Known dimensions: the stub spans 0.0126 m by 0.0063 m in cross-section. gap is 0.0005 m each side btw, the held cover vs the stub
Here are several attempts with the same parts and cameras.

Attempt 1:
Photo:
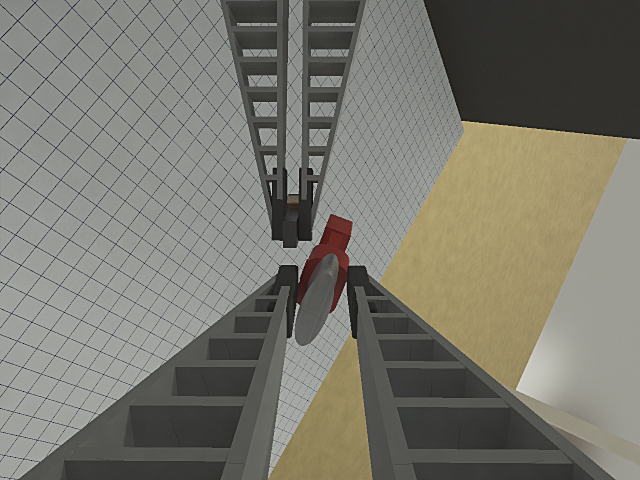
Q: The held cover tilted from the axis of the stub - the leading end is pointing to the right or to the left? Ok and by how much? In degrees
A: 3 degrees right

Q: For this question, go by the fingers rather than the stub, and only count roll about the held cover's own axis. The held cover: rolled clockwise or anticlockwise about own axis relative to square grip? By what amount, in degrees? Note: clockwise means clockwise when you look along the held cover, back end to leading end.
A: 20 degrees clockwise

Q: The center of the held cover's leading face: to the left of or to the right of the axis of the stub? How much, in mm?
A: 20 mm right

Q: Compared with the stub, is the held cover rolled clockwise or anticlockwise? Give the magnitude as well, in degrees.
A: 20 degrees clockwise
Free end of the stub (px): [289, 234]
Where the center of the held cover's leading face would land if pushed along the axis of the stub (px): [335, 234]
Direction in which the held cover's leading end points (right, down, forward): [0.09, -0.28, 0.96]

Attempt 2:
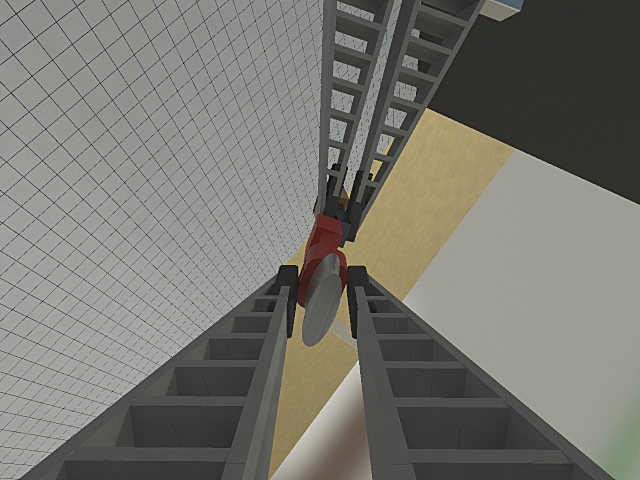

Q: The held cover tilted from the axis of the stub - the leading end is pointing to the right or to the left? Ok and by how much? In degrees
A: 4 degrees right

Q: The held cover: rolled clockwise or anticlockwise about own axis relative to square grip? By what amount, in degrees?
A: 20 degrees clockwise

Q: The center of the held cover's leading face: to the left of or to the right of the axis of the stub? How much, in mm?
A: 8 mm left

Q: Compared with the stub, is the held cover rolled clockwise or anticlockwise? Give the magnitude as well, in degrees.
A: 3 degrees clockwise
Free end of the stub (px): [340, 234]
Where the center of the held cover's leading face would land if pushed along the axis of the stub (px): [321, 230]
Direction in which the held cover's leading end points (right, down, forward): [0.00, -0.28, 0.96]
